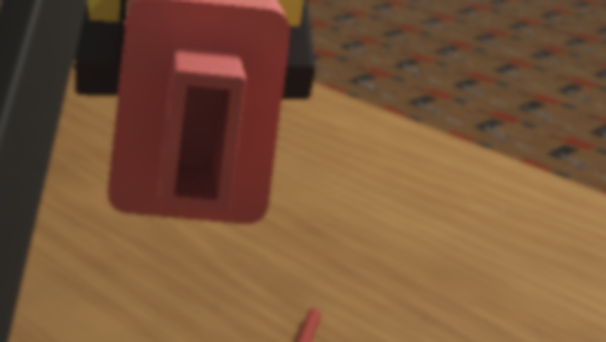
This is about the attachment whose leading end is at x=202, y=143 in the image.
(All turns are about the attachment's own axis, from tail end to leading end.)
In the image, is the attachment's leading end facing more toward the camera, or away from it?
Toward
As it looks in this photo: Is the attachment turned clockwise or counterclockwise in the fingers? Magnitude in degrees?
Clockwise, 5 deg
